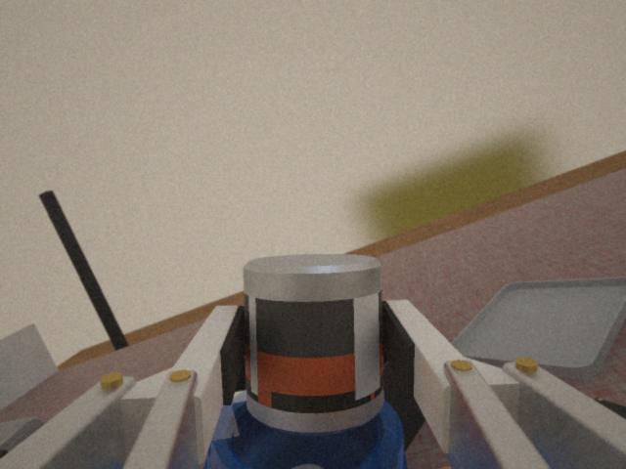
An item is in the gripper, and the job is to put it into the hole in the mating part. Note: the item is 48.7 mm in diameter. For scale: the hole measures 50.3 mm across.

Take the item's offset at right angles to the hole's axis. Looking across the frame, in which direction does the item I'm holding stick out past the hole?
To the right.
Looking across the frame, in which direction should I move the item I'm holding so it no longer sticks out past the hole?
To the left.
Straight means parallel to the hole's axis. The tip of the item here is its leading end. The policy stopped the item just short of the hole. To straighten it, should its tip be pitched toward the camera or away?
Its tip should be pitched away from the camera.
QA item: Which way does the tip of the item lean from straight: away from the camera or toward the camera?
The tip leans 6.6° toward the camera.
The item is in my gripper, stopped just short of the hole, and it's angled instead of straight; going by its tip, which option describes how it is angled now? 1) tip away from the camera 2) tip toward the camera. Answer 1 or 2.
2
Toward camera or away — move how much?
5.2 mm toward the camera.
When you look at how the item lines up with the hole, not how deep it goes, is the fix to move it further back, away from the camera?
No
